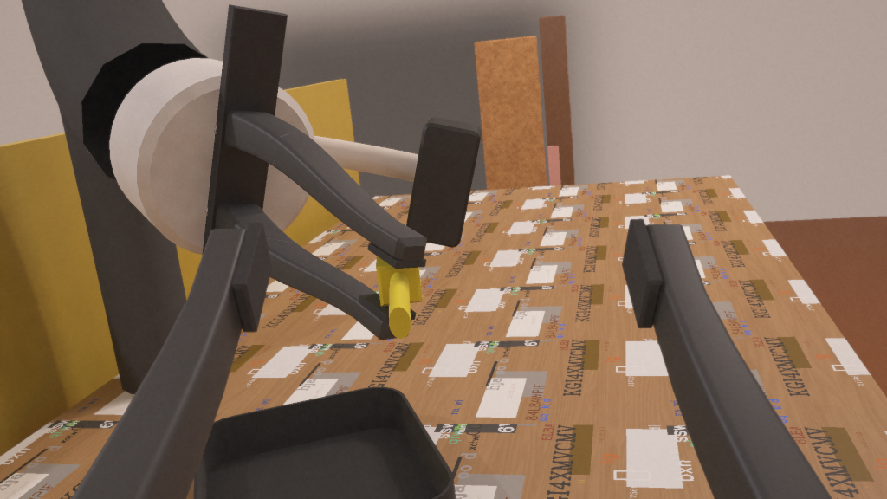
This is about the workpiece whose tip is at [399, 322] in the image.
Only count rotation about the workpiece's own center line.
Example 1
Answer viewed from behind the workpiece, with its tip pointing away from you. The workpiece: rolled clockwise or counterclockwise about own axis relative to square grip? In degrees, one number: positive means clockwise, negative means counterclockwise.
16
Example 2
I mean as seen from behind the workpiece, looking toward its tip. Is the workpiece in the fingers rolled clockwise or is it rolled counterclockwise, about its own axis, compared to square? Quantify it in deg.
Clockwise, 16°
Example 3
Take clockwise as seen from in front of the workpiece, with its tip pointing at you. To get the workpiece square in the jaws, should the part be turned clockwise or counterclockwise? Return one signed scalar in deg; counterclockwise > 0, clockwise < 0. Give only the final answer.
-16
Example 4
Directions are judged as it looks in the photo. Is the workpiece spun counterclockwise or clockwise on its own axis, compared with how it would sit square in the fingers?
Counterclockwise
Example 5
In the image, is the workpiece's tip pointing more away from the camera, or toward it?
Toward
